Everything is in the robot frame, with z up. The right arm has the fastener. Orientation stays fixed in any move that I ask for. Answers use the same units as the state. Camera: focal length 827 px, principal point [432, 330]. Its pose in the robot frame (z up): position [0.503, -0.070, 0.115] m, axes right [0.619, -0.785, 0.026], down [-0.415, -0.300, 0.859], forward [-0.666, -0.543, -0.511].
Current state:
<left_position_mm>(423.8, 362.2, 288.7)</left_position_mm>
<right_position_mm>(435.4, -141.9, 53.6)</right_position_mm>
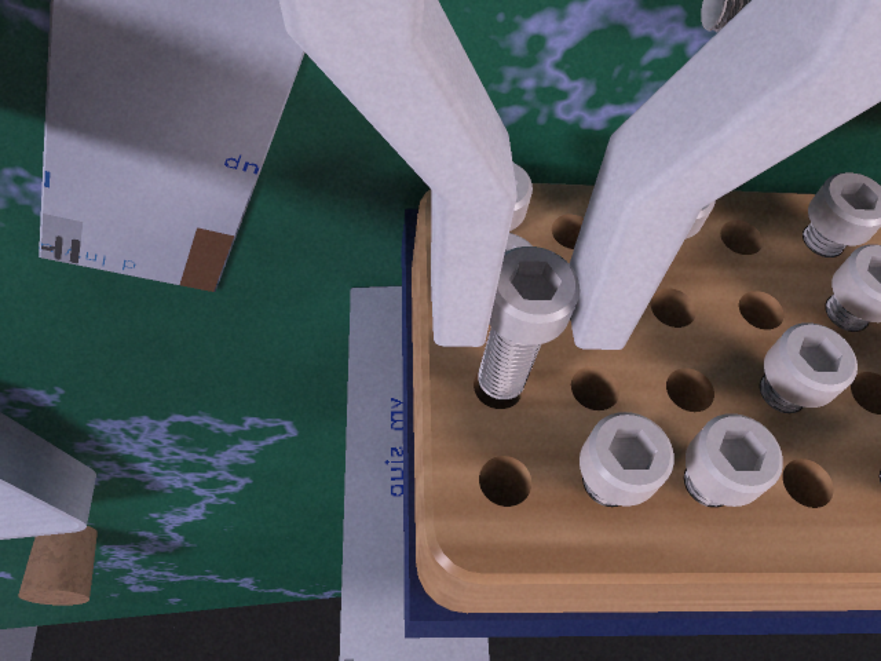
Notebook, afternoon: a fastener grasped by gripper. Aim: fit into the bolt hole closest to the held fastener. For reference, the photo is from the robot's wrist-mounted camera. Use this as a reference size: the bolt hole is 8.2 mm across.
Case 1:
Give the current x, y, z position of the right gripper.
(435.4, -141.9, 53.6)

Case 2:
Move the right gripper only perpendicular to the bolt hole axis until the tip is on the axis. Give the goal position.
(435.3, -141.8, 53.6)

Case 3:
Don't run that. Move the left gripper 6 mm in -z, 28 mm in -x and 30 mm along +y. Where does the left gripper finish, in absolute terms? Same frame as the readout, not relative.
(395.8, 392.2, 282.7)
